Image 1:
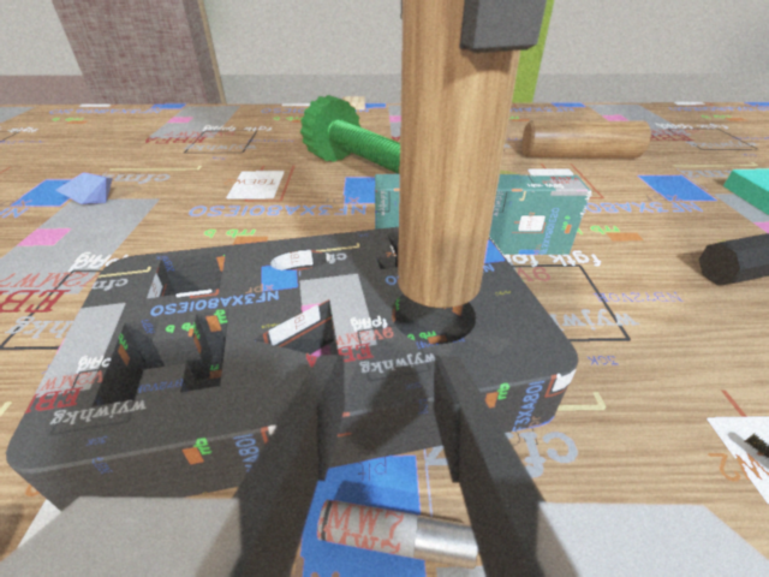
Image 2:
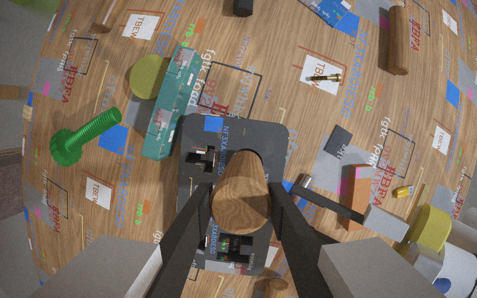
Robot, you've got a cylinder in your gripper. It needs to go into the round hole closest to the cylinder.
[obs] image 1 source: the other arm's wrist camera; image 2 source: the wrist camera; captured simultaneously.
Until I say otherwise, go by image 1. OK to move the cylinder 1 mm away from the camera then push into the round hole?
Not yet. That move goes the wrong way. Move the cylinder 1 mm towards the camera. Then push it straight in.
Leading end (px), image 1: (438, 285)
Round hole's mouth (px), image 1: (433, 313)
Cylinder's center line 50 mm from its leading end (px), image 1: (451, 144)
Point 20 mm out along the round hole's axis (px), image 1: (437, 270)
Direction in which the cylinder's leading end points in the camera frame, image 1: [0.01, 0.79, 0.61]
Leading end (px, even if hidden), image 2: (245, 166)
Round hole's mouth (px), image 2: (246, 165)
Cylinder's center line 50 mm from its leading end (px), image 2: (243, 181)
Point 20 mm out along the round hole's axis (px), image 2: (246, 169)
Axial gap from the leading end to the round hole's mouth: 13 mm
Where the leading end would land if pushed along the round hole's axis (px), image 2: (245, 163)
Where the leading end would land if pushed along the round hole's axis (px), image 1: (435, 311)
